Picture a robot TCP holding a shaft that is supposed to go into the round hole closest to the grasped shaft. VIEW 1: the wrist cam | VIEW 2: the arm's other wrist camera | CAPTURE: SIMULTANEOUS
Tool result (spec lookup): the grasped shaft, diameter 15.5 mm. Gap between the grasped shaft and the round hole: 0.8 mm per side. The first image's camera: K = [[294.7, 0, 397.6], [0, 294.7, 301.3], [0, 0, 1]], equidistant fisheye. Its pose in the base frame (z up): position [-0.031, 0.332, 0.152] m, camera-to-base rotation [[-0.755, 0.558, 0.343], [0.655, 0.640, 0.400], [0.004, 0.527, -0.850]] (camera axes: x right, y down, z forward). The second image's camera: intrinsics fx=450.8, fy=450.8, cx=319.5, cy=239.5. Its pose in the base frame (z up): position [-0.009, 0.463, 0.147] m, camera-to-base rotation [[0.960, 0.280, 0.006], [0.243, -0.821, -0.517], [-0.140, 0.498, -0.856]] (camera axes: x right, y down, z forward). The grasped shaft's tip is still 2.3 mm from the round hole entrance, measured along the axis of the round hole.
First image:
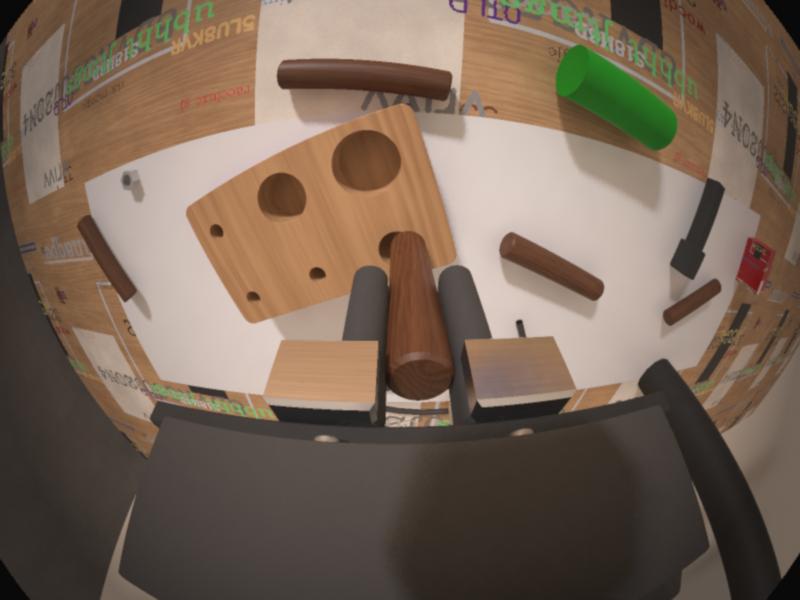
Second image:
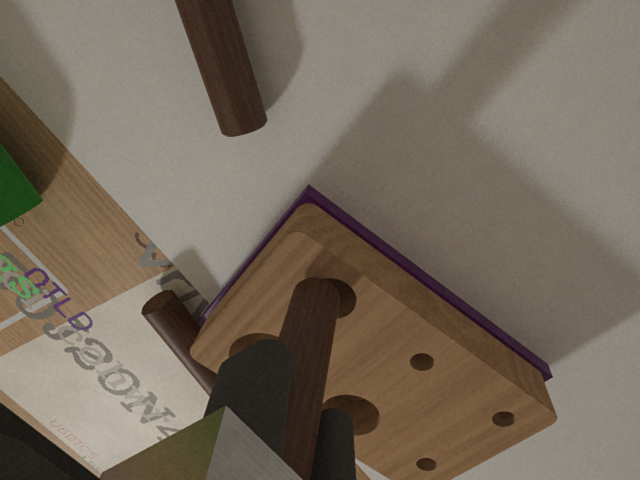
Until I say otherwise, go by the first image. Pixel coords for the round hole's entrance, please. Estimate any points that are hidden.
[397, 249]
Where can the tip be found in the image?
[408, 246]
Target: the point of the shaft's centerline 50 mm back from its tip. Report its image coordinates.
[414, 308]
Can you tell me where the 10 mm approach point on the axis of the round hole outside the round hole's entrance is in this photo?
[397, 257]
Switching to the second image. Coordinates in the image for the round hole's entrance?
[331, 299]
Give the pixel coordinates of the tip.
[316, 295]
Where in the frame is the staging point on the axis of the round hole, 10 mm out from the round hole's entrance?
[327, 318]
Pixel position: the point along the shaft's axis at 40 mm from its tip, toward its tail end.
[293, 390]
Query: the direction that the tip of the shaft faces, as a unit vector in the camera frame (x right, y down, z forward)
[0.14, -0.50, 0.86]
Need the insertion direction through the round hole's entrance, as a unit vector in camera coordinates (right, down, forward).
[0.14, -0.50, 0.86]
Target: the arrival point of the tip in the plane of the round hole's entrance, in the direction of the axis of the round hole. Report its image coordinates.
[317, 291]
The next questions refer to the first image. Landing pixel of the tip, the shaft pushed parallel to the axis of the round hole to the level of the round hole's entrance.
[408, 244]
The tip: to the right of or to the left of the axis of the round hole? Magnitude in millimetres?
Right, 5 mm
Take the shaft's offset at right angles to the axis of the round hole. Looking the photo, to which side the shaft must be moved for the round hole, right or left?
Left
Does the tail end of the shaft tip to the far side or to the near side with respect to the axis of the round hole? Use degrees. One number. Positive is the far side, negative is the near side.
0
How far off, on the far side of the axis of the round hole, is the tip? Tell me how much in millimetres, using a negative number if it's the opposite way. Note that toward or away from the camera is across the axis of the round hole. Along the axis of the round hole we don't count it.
-2
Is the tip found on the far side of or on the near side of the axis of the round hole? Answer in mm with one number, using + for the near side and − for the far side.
2
